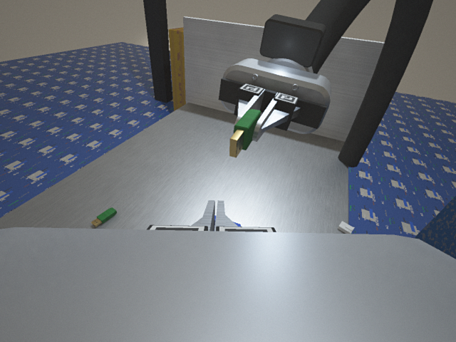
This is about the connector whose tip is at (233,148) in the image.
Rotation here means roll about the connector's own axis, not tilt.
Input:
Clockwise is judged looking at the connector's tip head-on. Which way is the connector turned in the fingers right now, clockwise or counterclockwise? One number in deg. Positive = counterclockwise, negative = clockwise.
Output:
7
